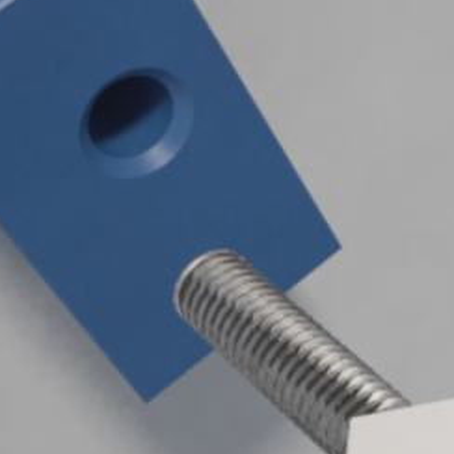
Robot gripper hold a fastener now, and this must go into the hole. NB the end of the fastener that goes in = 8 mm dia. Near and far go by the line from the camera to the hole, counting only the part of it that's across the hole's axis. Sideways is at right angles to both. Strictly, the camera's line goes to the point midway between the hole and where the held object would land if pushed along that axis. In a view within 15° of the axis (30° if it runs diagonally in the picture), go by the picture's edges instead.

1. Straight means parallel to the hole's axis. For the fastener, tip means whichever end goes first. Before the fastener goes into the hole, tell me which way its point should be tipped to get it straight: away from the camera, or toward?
Away
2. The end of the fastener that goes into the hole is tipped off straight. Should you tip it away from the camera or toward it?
away
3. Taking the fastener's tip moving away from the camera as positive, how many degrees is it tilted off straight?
-3.6°
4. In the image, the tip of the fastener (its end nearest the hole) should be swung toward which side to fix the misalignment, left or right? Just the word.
right
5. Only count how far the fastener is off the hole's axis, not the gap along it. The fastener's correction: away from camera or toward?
Toward the camera.
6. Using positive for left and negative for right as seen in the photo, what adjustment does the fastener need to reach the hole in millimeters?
-6 mm
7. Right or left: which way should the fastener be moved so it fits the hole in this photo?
right
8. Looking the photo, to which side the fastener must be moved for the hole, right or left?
Right
